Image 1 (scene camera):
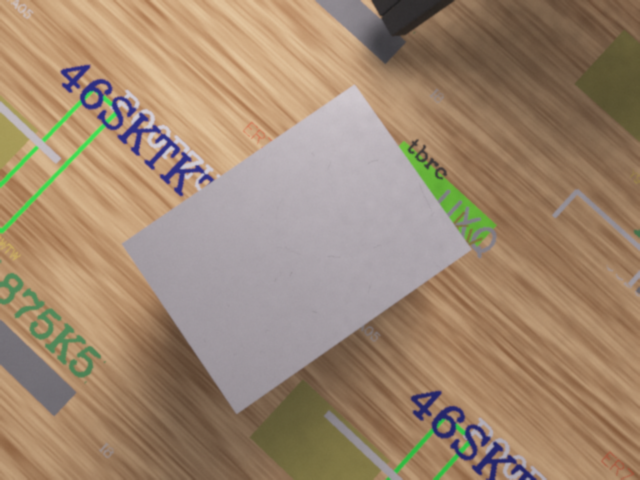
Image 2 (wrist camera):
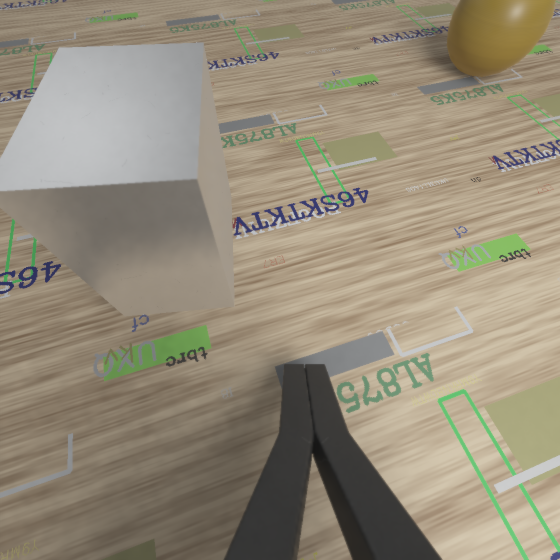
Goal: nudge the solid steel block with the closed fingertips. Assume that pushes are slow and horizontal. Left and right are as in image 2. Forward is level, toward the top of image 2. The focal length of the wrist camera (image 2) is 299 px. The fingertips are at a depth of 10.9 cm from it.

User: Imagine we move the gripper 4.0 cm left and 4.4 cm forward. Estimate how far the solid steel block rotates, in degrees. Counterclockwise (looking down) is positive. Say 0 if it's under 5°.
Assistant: 0

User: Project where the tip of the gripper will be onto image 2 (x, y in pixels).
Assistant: (208, 272)

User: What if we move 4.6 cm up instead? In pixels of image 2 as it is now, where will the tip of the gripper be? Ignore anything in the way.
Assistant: (320, 332)

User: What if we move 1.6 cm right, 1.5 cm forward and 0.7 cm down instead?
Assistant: (339, 340)

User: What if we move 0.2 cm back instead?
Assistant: (304, 380)

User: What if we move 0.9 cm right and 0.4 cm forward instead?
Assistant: (327, 364)
